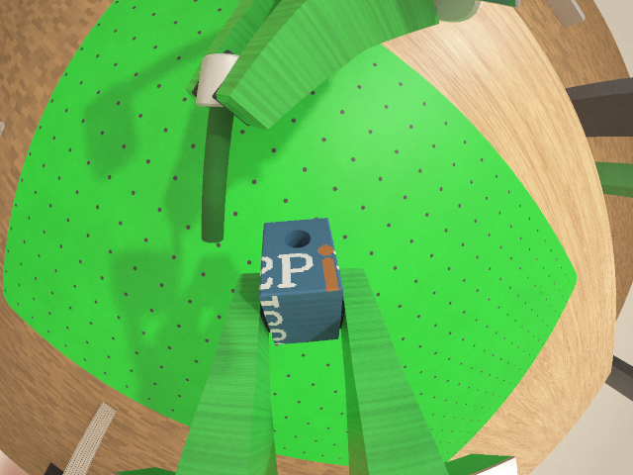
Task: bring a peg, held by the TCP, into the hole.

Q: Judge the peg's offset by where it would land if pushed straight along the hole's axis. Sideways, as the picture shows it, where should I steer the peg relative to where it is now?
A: Further right
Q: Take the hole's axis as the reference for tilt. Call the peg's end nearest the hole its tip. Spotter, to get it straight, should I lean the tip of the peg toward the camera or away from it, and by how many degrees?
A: Away from the camera, 14.0°
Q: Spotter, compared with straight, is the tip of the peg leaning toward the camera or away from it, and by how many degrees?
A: Toward the camera, 14.0°
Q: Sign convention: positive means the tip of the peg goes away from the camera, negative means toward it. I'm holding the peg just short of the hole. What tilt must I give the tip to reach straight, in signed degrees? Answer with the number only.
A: 14.0
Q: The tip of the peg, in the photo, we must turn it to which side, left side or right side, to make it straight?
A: right
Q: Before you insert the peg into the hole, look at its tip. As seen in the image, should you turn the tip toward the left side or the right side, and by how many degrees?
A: The right side, 16.4 degrees
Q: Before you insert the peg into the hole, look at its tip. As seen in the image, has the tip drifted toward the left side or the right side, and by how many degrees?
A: The left side, 16.4 degrees
